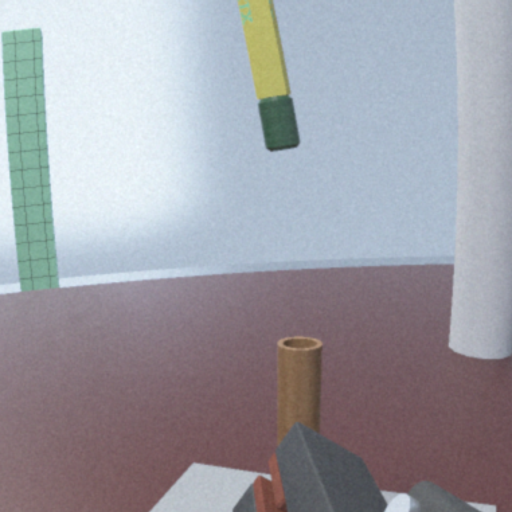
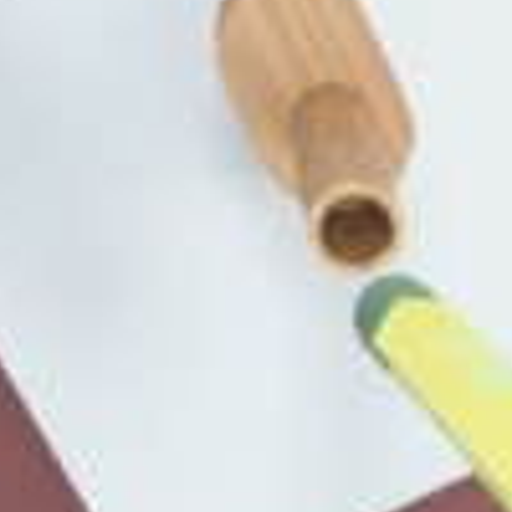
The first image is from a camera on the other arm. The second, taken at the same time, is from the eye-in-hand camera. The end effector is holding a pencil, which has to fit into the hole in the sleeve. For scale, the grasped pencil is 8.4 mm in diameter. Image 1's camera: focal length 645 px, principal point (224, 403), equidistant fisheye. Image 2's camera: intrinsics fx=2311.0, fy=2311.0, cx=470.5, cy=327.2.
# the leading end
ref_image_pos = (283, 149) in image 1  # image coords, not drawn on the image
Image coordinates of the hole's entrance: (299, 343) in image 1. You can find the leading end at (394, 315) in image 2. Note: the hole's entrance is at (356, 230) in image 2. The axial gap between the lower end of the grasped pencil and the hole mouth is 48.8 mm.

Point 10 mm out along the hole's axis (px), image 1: (300, 305)
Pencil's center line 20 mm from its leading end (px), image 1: (268, 67)
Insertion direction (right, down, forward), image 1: [0.03, 0.92, 0.38]
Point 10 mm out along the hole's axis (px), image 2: (361, 252)
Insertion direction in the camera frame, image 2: [-0.11, -0.30, 0.95]
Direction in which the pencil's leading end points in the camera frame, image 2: [-0.20, -0.18, 0.96]
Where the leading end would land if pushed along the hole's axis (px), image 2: (363, 192)
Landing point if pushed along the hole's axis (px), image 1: (285, 346)

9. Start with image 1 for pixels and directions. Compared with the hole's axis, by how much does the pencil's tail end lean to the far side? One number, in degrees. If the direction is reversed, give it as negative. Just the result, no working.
-2

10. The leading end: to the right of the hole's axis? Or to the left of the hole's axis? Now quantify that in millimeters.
3.6 mm left

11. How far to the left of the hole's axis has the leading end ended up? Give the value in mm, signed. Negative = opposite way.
3.6

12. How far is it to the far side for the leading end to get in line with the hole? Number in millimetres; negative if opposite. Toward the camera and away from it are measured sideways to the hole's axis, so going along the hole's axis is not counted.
2.8

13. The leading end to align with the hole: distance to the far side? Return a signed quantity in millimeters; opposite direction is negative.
2.8

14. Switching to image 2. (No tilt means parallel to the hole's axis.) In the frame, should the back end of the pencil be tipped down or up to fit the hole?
down
